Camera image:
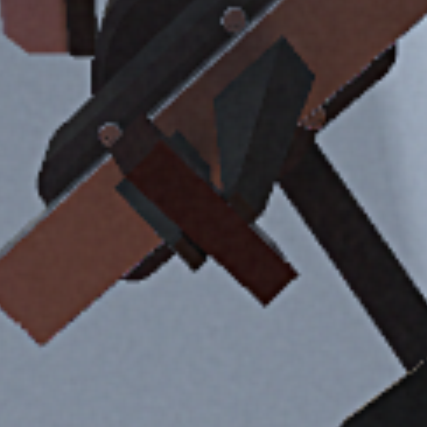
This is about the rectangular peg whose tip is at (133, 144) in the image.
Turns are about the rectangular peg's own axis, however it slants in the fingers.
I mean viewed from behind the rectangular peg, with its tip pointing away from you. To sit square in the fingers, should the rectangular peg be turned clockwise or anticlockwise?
Anticlockwise
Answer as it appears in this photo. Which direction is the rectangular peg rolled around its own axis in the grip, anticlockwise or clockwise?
Anticlockwise
